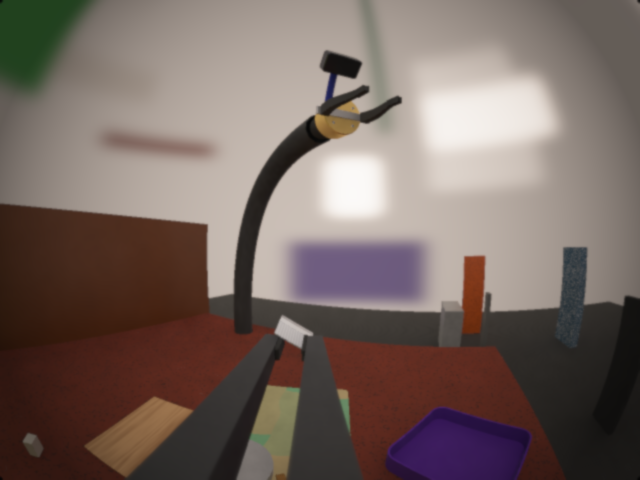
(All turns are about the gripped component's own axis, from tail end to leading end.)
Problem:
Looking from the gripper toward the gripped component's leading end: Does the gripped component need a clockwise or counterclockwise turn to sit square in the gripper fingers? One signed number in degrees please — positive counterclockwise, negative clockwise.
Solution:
32
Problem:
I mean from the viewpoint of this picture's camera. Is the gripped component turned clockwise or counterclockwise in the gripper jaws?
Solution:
Clockwise
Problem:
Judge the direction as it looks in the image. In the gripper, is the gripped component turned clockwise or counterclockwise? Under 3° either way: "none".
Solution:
Clockwise
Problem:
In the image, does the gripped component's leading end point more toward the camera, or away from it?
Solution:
Away
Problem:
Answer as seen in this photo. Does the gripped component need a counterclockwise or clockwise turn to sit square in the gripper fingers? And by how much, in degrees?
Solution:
Counterclockwise, 32°
